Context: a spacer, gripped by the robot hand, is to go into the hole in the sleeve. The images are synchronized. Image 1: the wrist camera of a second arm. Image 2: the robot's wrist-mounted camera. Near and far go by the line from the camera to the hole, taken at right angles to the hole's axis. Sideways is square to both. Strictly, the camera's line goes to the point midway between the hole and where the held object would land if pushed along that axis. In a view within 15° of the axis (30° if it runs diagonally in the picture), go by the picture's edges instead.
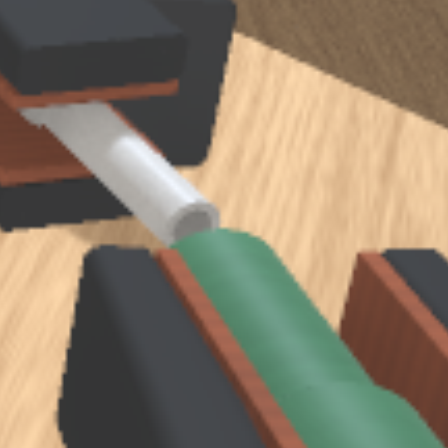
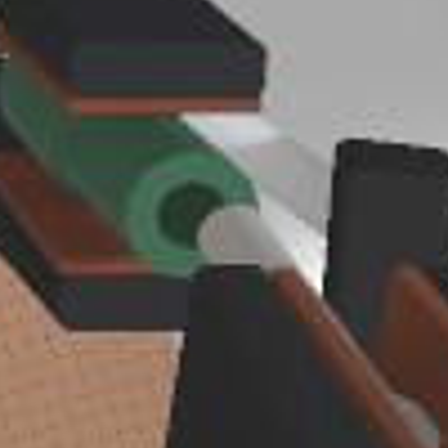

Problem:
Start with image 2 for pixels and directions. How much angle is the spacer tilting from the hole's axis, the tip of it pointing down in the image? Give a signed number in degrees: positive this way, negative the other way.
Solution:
-8
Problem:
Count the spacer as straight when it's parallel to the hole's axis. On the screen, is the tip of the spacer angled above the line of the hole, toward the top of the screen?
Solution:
Yes
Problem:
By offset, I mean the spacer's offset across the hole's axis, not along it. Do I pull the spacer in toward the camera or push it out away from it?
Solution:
Push it out away from the camera, 2.8 mm.
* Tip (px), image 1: (192, 228)
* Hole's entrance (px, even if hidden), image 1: (211, 287)
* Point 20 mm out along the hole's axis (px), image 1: (142, 184)
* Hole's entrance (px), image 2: (192, 216)
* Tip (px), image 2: (232, 233)
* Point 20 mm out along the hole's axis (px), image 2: (270, 292)
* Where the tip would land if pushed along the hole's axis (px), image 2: (186, 190)
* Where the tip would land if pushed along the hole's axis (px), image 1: (237, 294)
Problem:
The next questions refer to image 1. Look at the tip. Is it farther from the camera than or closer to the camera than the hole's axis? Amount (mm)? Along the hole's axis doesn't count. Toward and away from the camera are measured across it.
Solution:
Farther, 2.5 mm
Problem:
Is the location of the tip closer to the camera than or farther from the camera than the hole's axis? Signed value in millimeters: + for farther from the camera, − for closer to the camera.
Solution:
2.5
